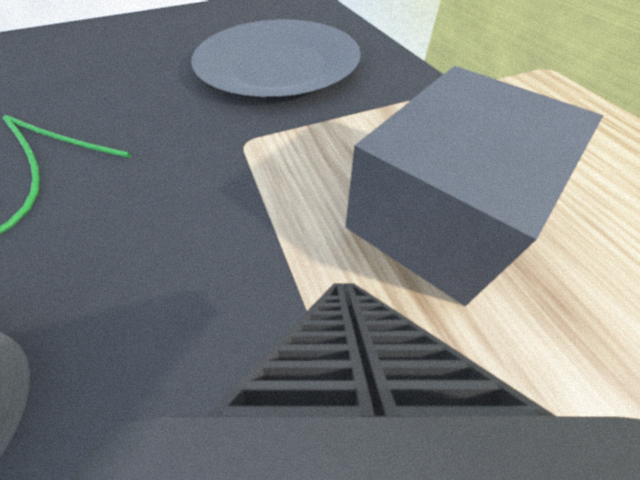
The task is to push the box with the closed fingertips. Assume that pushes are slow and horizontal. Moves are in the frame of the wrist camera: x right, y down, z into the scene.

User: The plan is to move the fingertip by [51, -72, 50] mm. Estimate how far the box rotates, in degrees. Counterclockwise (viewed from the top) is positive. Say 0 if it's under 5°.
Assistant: -10
